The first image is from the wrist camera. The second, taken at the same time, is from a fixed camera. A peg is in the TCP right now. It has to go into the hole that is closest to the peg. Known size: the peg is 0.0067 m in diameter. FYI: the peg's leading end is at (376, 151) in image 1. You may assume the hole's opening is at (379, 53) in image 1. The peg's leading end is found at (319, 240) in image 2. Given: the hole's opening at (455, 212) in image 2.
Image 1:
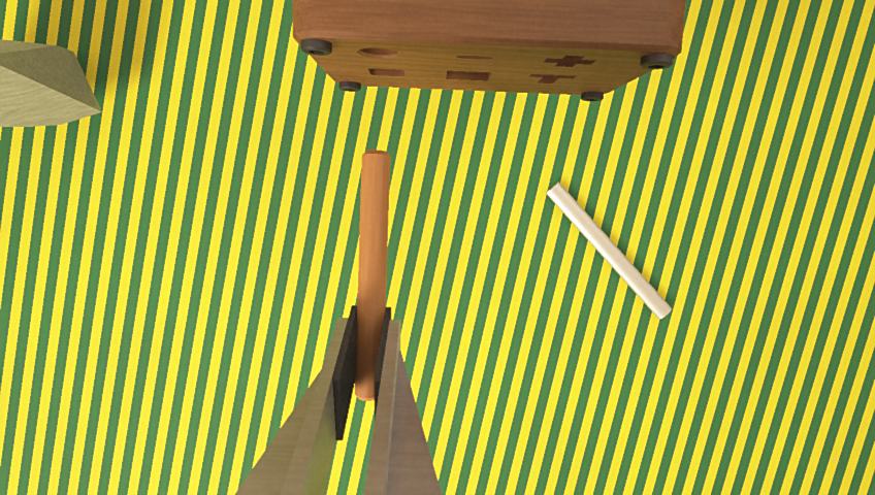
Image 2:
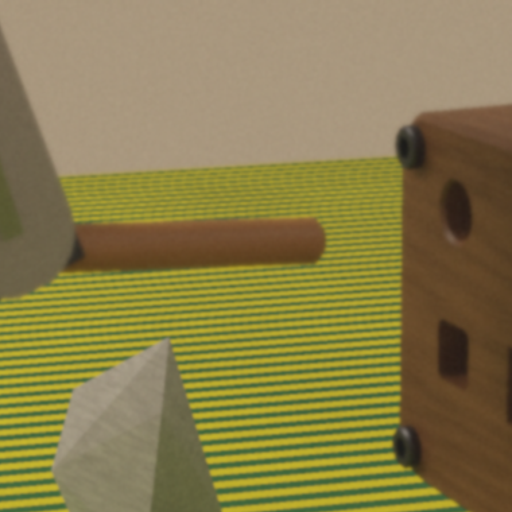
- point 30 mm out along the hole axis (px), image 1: (375, 185)
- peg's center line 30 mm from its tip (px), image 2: (122, 246)
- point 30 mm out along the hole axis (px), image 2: (268, 233)
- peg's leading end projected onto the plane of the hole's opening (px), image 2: (454, 224)
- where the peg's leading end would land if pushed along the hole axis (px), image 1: (378, 55)
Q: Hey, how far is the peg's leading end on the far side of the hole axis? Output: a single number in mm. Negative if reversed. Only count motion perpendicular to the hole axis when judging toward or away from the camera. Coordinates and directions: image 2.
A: 0.7
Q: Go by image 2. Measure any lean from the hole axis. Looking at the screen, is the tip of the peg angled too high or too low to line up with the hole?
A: Too low
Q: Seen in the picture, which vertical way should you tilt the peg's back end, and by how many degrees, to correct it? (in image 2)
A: Down, 4.3°
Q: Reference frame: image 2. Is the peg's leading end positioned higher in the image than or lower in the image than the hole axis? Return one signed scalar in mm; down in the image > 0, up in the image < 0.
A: 1.8
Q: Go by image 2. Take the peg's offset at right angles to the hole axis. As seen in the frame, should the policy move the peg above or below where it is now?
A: Above
